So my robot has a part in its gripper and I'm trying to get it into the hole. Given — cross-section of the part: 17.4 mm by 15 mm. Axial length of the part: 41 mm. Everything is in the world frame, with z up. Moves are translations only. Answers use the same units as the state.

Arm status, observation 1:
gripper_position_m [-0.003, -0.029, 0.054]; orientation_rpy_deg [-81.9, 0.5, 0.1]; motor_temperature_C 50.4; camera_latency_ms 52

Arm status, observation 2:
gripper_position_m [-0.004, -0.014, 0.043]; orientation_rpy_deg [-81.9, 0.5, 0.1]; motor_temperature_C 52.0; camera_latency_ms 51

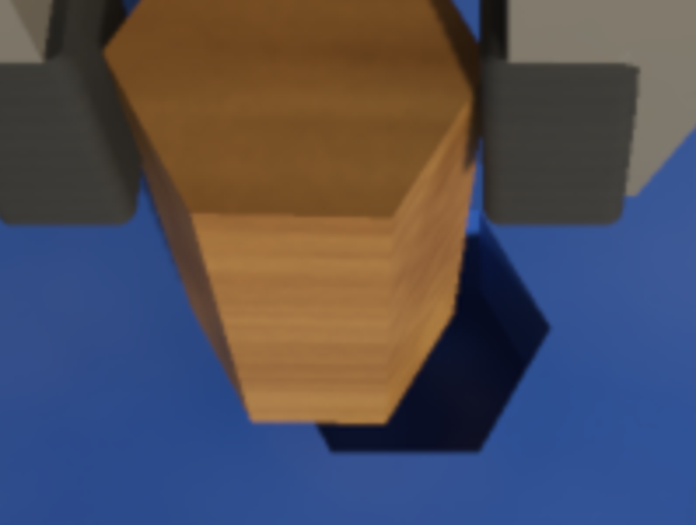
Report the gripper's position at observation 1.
[-0.003, -0.029, 0.054]
